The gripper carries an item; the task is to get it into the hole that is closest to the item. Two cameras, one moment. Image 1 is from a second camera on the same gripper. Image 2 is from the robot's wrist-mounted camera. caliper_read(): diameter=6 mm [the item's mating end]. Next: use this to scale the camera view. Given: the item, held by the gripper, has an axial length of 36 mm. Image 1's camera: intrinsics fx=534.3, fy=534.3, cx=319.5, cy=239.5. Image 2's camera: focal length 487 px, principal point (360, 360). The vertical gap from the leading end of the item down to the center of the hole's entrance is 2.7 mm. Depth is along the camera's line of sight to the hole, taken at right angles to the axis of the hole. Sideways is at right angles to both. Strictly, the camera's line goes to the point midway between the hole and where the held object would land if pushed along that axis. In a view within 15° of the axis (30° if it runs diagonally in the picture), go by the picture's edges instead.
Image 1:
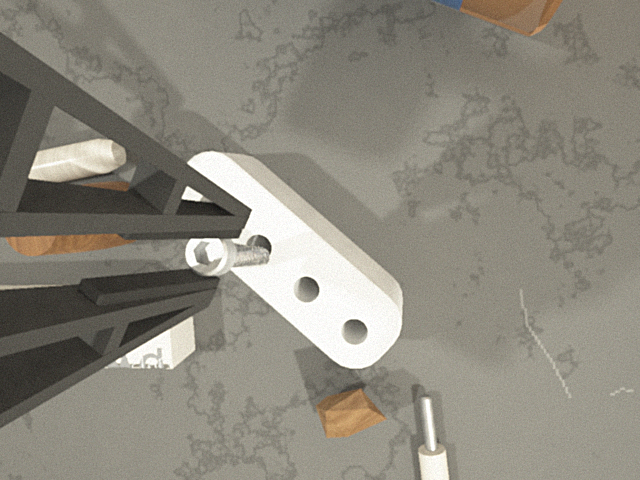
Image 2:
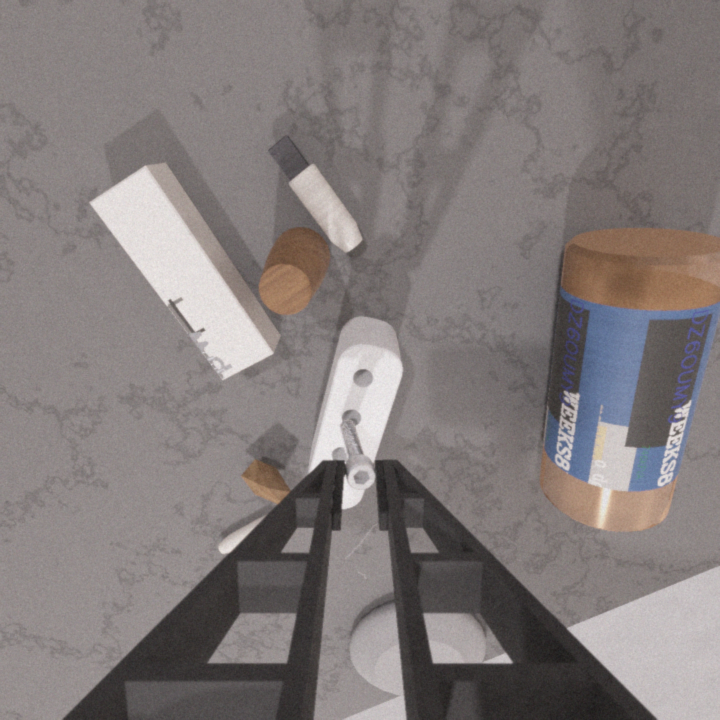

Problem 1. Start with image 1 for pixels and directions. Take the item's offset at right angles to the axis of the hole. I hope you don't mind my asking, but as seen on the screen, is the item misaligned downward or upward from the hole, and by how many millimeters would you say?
Downward, 3 mm
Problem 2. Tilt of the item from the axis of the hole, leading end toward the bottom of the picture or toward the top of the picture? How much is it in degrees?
11° down
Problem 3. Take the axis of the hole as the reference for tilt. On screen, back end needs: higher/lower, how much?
Lower, 11°
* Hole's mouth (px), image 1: (258, 247)
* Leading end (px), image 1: (259, 257)
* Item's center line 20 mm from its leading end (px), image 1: (232, 255)
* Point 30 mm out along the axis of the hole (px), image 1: (220, 267)
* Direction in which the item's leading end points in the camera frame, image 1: [0.20, 0.06, 0.98]
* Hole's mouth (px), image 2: (351, 418)
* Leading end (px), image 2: (347, 426)
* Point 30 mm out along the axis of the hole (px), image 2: (350, 467)
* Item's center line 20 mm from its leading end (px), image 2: (354, 452)
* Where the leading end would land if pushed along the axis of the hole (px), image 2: (347, 422)
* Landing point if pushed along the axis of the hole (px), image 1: (262, 256)
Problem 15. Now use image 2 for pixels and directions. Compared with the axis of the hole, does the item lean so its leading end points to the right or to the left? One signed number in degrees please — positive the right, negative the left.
-8
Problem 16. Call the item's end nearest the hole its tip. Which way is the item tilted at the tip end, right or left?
Left
